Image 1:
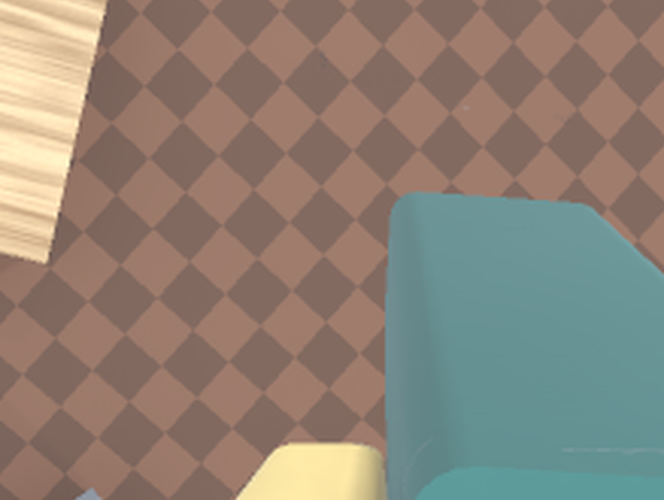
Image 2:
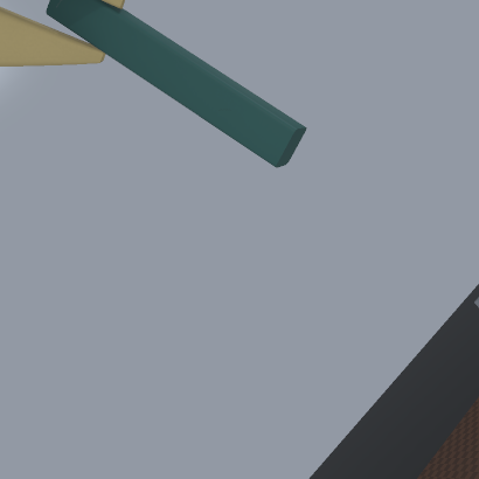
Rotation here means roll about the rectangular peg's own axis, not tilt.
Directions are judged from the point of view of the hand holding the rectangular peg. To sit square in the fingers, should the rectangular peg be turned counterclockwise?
yes
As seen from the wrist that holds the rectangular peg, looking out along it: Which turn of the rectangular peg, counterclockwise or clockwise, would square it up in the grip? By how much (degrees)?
counterclockwise, 4 degrees
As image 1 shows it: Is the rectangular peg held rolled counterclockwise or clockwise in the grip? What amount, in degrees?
clockwise, 4 degrees
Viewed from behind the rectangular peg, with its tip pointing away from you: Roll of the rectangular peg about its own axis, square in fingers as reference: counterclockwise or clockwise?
clockwise
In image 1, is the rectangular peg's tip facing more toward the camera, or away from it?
away
